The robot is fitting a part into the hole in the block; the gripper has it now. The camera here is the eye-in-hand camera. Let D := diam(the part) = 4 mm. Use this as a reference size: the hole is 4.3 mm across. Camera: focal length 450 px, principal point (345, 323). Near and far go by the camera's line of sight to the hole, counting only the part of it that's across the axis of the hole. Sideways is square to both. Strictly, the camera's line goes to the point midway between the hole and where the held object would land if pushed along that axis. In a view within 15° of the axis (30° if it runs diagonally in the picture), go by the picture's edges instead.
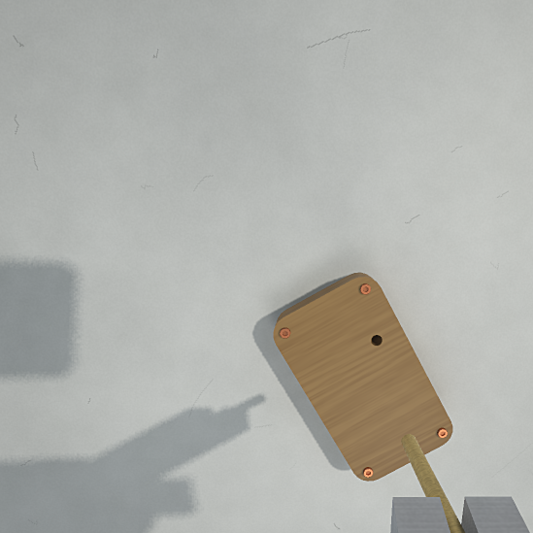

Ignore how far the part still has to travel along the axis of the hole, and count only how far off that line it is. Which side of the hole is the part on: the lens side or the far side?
the far side
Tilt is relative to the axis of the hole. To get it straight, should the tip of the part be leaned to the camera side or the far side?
Lean it 4° to the far side.
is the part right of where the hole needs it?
no
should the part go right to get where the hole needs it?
yes
